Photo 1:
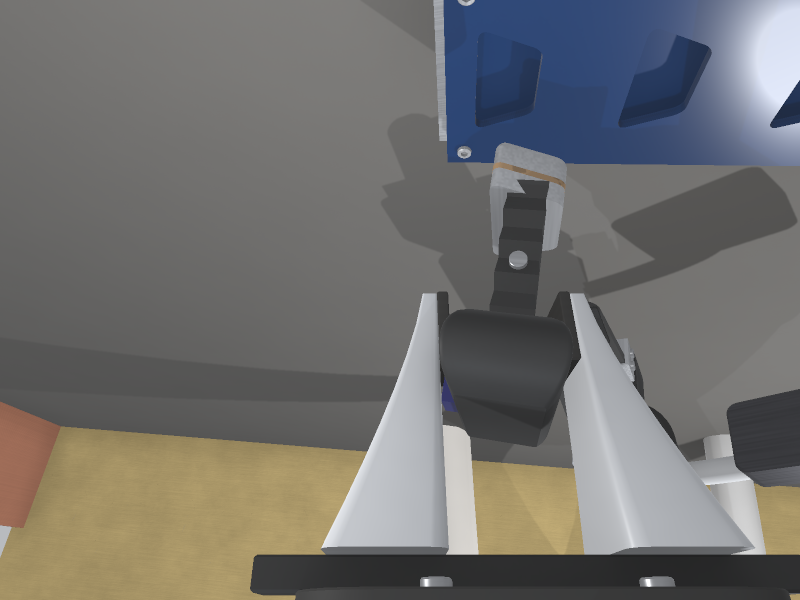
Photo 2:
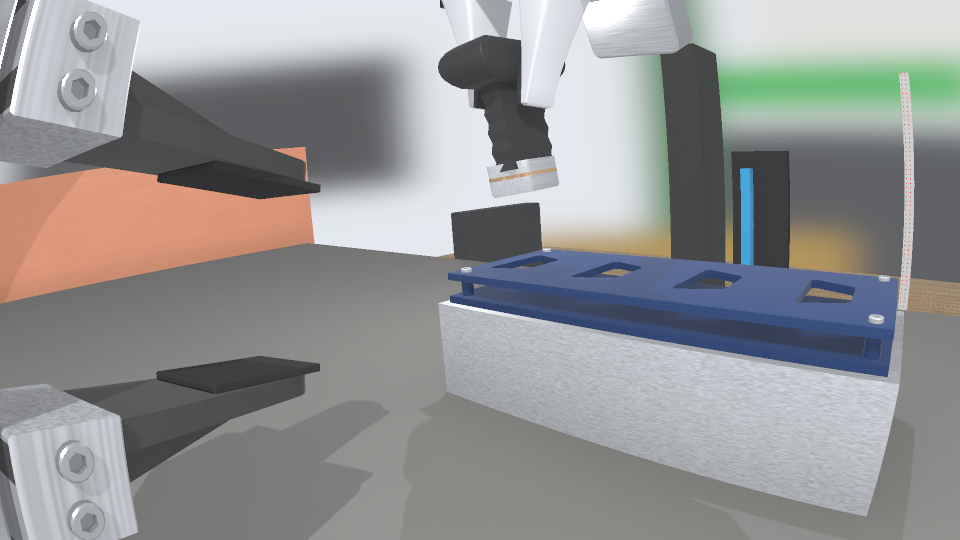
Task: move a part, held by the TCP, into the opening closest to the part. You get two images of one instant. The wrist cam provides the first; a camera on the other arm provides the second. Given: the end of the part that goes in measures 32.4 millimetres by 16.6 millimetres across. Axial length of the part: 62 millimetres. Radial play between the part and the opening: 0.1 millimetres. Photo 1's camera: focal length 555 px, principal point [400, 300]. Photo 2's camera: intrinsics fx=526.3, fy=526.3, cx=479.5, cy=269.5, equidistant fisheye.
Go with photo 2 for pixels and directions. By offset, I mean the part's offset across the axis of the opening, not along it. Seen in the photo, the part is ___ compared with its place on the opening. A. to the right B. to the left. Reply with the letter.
A

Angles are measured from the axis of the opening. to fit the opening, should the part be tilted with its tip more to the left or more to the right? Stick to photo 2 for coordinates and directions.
left

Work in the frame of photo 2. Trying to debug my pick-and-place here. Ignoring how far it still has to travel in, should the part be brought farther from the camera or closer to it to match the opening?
Farther

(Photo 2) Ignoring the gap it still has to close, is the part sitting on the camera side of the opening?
Yes

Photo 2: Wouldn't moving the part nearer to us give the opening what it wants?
No
